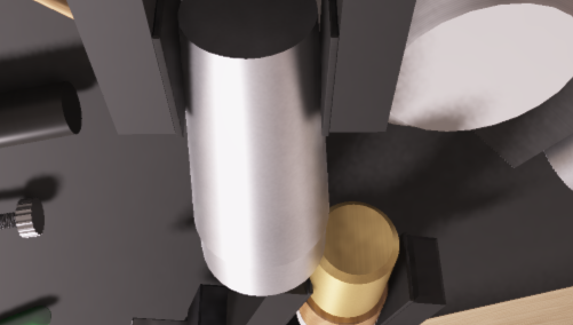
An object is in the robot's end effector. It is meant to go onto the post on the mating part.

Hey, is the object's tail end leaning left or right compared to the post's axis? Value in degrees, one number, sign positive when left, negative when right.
4
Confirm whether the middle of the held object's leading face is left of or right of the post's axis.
left
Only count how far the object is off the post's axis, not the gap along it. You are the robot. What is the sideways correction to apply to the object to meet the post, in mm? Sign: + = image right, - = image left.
+26 mm
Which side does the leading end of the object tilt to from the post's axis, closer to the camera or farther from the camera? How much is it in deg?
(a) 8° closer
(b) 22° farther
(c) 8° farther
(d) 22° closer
a
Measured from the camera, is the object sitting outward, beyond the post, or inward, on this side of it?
Inward
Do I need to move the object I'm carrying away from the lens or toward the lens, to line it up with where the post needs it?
I need to move it away from the lens.
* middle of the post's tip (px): (356, 238)
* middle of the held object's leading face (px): (264, 239)
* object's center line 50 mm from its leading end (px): (256, 125)
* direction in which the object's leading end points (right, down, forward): [0.00, 0.68, 0.73]
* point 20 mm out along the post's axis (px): (364, 208)
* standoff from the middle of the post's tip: 3 mm
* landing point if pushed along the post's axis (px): (264, 243)
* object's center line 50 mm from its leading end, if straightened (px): (265, 150)
